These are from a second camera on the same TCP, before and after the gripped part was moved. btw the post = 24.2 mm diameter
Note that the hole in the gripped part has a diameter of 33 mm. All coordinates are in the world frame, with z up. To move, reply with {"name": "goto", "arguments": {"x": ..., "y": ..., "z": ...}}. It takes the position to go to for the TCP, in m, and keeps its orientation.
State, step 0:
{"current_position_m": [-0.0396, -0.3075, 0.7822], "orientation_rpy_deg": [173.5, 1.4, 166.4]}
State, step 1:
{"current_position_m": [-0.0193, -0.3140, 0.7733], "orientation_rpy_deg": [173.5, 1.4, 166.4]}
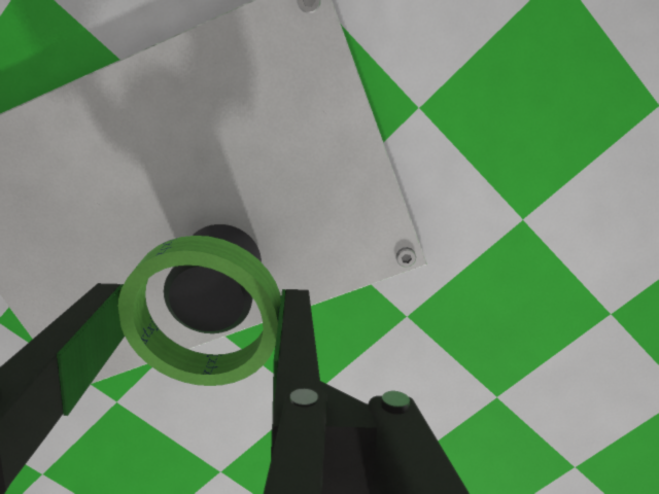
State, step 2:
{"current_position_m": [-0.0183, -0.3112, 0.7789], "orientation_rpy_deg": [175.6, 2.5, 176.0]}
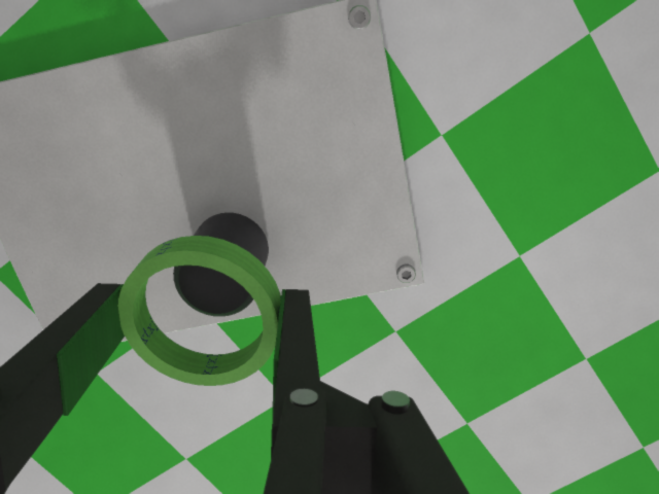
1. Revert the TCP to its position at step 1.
{"name": "goto", "arguments": {"x": -0.0193, "y": -0.3140, "z": 0.7733}}
